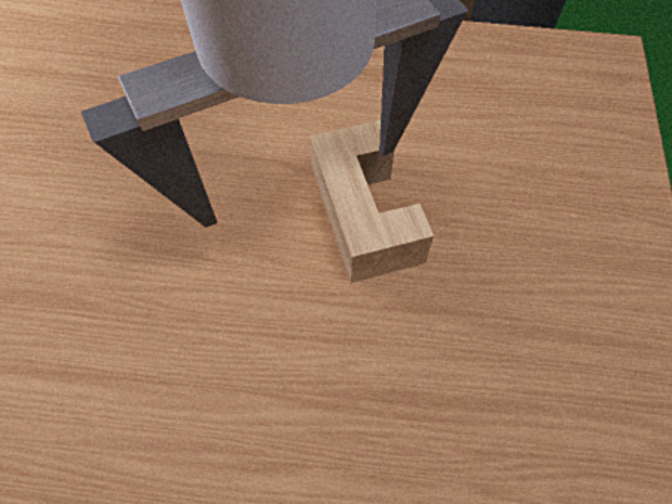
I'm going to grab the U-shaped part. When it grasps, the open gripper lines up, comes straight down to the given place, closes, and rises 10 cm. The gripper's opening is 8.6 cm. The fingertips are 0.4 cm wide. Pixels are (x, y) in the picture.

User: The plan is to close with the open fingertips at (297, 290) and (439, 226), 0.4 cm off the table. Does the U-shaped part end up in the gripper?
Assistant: Yes.
